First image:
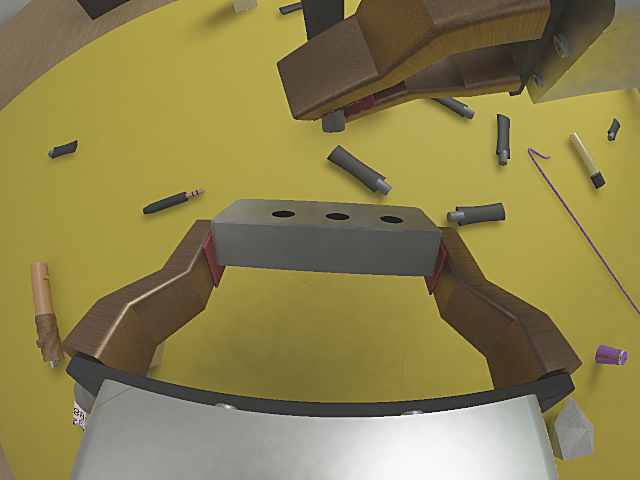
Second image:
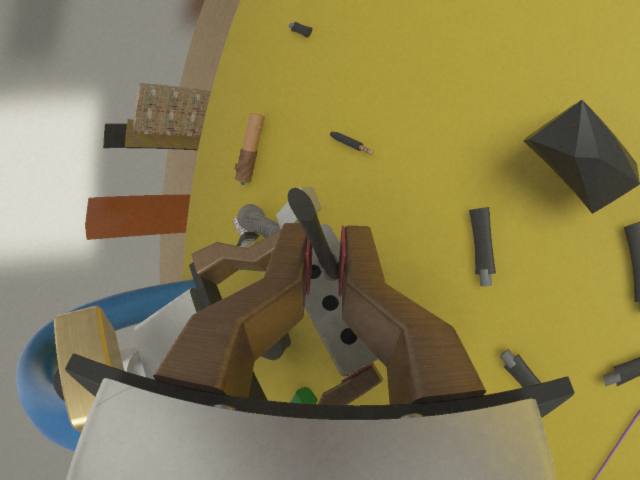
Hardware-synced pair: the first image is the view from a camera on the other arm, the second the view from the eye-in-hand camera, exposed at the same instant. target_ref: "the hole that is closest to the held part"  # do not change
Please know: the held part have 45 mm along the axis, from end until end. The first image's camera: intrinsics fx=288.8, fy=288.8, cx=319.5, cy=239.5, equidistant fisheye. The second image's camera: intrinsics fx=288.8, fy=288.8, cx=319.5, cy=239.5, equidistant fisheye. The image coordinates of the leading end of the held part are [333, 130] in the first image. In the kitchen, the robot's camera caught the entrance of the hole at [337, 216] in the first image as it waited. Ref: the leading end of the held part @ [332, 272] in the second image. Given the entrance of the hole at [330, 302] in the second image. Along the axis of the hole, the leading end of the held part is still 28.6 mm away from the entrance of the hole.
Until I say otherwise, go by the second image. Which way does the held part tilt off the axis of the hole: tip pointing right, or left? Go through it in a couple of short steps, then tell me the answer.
Tip at [332, 272]
30 mm back along its center line: [314, 232]
If it were straight, that would be at [337, 231]
The difference has a component of 22.5 px left
At about 3.29 px/mm, that's 22.5 / 3.29 = 6.8 mm
Its rear end leans asin(6.8 / 30) = 13° that way, so its tip points right
Final answer: Right
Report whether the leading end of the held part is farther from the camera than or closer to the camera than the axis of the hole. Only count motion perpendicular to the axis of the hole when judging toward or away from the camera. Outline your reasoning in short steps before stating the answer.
The second image: tip at [332, 272], hole at [330, 302]
The first image: tip at [333, 130], hole at [337, 216]
Let g be the gap along the axis, d the offset away from the second image's camera, and s the offset to the right in the second image
s ≈ -0.4 mm
In the second image it looks 11.9 mm out along the axis: 0.32 g + 0.95 d = 11.9
In the first image it looks 27.7 mm out along the axis: 0.96 g + 0.16 d + 0.24 s = 27.7
Solving: g = 28.5 mm, d = 2.9 mm
Final answer: Farther
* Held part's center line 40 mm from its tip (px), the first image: [323, 8]
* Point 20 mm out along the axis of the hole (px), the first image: [340, 157]
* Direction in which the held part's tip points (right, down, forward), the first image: [0.08, 0.83, 0.55]
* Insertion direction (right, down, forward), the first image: [-0.03, 0.93, 0.37]
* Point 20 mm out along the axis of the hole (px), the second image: [332, 287]
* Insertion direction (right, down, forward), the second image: [0.00, 0.52, 0.86]
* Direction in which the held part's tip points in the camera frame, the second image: [0.23, 0.50, 0.83]
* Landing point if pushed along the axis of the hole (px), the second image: [330, 297]
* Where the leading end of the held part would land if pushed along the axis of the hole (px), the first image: [330, 214]
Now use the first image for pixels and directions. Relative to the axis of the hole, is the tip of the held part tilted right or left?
Right
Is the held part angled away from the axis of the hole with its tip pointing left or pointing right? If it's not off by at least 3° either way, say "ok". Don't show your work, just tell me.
Right
